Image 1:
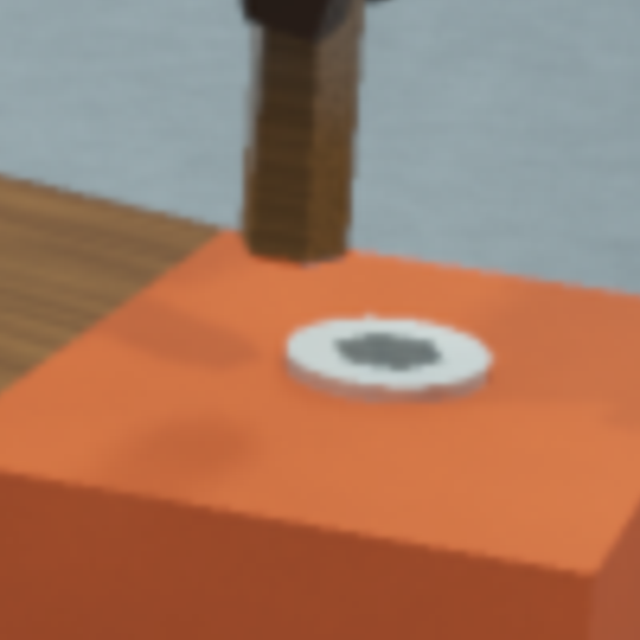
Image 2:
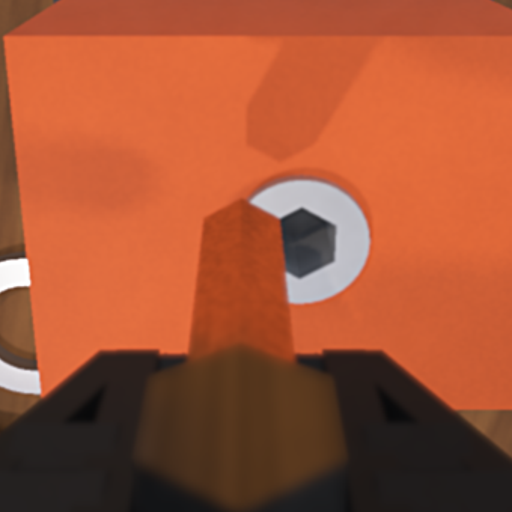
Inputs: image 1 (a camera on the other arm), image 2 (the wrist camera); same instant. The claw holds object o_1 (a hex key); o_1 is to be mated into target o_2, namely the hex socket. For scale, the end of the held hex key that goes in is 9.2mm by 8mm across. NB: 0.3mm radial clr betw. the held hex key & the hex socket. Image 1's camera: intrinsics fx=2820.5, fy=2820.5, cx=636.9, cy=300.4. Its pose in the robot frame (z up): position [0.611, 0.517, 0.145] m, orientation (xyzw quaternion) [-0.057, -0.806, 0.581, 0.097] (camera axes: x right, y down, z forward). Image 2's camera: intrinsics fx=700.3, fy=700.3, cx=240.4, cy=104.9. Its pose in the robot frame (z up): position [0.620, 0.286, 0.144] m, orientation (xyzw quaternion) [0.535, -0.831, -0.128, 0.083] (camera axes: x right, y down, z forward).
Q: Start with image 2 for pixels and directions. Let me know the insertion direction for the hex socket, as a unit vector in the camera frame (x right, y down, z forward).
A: [0.00, -0.30, 0.95]
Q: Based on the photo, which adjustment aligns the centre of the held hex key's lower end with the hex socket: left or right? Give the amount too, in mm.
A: right, 6.6 mm
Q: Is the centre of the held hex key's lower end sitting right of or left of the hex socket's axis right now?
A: left
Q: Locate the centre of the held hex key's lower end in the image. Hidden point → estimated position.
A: x=241, y=235
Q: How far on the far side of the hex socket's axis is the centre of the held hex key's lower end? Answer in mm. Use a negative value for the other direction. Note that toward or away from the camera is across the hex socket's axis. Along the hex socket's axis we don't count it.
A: -7.0
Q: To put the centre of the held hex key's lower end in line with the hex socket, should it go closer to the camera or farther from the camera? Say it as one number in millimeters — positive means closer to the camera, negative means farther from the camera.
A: -7.0
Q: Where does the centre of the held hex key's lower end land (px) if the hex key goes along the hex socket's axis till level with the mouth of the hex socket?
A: x=241, y=196
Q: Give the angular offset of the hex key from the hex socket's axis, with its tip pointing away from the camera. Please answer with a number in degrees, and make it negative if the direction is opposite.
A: 0
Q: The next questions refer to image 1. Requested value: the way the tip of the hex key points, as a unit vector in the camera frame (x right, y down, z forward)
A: [-0.09, 0.95, 0.31]
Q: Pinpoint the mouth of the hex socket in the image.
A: x=388, y=351
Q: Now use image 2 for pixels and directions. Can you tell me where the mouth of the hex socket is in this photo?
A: x=300, y=243
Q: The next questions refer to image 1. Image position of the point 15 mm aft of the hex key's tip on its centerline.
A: x=304, y=70
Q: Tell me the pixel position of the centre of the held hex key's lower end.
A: x=293, y=252
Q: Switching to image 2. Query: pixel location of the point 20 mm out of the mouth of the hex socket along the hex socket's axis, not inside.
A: x=317, y=346
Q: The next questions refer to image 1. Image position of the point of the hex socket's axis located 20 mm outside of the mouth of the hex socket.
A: x=404, y=119
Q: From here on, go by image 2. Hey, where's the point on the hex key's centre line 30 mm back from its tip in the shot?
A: x=240, y=454
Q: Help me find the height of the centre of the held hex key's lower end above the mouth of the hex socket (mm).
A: 9.7 mm
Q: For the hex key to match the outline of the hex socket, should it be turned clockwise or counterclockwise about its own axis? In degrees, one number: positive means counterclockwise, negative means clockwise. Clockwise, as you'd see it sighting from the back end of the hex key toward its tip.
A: 0
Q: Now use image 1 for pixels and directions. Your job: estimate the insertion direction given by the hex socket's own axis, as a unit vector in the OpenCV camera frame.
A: [-0.09, 0.95, 0.31]
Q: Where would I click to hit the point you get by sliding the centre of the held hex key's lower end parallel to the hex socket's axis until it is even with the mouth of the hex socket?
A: x=287, y=365
